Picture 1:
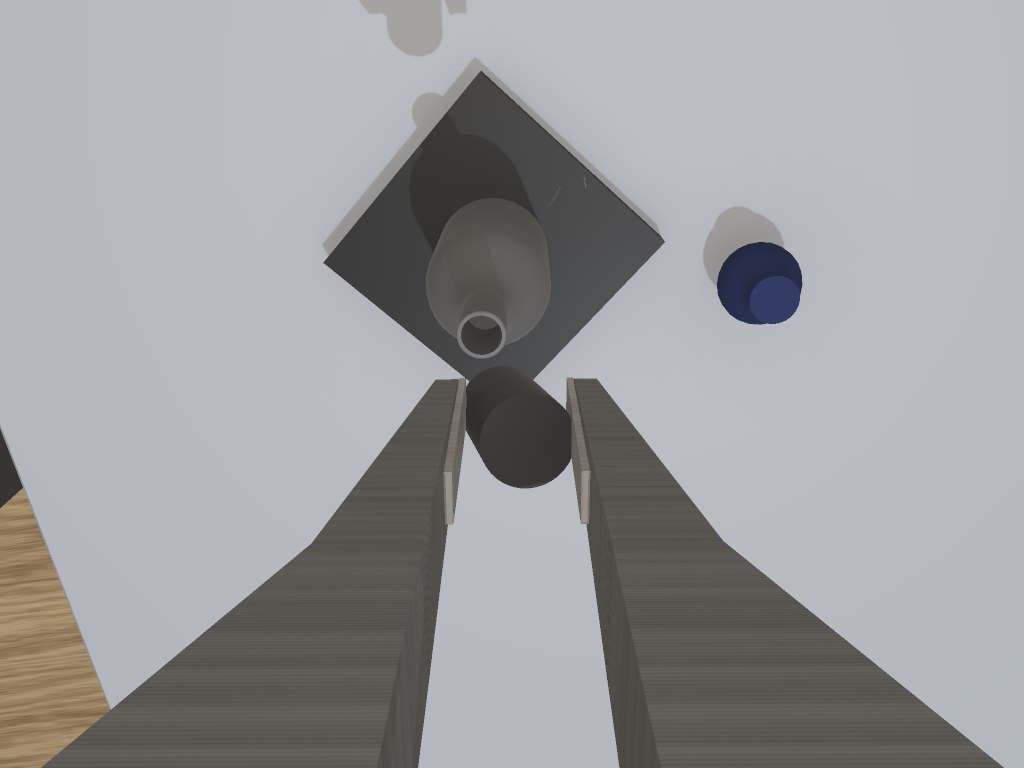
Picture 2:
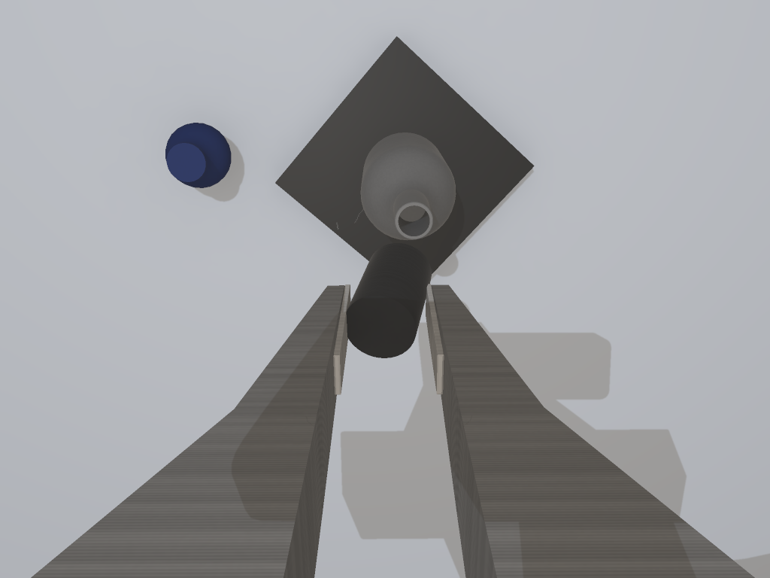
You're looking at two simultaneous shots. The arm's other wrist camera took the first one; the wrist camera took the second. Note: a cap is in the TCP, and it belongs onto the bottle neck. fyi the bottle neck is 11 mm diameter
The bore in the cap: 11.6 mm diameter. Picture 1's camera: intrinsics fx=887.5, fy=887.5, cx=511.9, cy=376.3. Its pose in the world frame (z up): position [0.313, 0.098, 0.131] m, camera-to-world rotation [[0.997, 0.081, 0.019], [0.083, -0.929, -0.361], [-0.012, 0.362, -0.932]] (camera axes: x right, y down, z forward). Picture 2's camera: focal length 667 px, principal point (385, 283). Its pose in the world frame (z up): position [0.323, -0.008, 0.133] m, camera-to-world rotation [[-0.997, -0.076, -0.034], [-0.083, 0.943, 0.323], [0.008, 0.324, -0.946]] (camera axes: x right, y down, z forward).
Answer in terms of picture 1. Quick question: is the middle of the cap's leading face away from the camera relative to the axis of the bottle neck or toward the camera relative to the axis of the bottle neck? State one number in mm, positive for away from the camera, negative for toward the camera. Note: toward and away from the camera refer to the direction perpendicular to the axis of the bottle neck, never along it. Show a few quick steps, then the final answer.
Picture 1: leading end at (500, 407), bottle neck at (481, 335)
Picture 2: leading end at (399, 271), bottle neck at (414, 221)
Let g be the gap along the axis, d the offset away from picture 1's camera, and s the offset to the right in picture 1
s ≈ 5.1 mm
In picture 1 it looks 11.8 mm out along the axis: 0.32 g + 0.95 d - 0.04 s = 11.8
In picture 2 it looks 10.4 mm out along the axis: 0.24 g - 0.92 d - 0.3 s = 10.4
Solving: g = 42.8 mm, d = -1.8 mm
=> -1.8

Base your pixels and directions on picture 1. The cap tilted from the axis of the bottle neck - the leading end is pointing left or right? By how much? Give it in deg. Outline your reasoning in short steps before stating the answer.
Leading end at (500, 407)
20 mm back along its center line: (523, 435)
If it were straight, that would be at (497, 458)
The difference has a component of 23.1 px right
At about 6.6 px/mm, that's 23.1 / 6.6 = 3.5 mm
Its rear end leans asin(3.5 / 20) = 10° that way, so its leading end points left
=> left, 10°

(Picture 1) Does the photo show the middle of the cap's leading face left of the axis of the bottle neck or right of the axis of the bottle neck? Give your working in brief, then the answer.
Leading end at (500, 407), bottle neck at (481, 335)
Gap along the axis ≈ 42.7 mm
Pushed straight on, it lands at (505, 330)
Its miss has a component of 23.4 px right
Scale that way ≈ 4.59 px/mm
Offset = 23.4 / 4.59 = 5.1 mm
=> right

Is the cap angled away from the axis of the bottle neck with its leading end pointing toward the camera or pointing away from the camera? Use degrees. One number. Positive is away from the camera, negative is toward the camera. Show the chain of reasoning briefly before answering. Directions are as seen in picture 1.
Leading end at (500, 407)
20 mm back along its center line: (523, 435)
If it were straight, that would be at (497, 458)
The difference has a component of 23.8 px toward the camera
At about 5.97 px/mm, that's 23.8 / 5.97 = 4.0 mm
Its rear end leans asin(4.0 / 20) = 12° that way, so its leading end points away from the camera
=> 12
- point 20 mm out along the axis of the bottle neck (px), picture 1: (477, 367)
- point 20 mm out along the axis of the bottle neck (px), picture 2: (417, 239)
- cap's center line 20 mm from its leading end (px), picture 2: (383, 318)
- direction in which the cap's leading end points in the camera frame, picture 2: [0.19, -0.48, 0.86]
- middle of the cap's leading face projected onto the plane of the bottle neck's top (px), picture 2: (395, 225)

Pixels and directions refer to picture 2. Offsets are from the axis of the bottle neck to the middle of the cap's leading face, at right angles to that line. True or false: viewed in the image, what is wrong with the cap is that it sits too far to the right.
False

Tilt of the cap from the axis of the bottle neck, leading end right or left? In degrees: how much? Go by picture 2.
right, 11°
